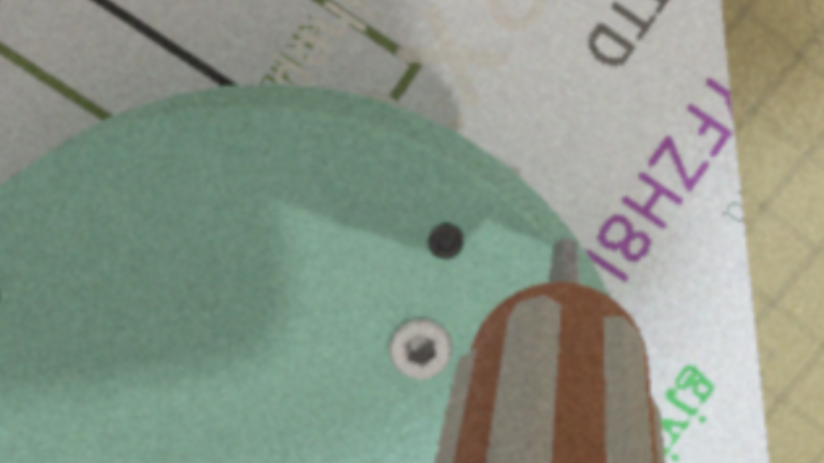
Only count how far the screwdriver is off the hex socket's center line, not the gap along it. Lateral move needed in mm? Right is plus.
-14 mm

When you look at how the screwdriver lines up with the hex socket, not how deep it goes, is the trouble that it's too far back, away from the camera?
No

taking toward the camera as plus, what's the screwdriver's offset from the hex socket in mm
+16 mm

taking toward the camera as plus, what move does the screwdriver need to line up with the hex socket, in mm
-16 mm
